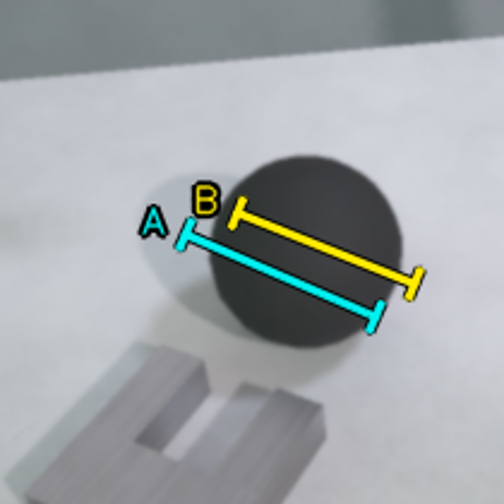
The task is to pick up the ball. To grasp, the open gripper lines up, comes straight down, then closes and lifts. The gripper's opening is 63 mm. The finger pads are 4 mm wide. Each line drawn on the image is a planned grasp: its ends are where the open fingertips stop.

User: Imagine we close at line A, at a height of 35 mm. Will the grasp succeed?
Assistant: No.
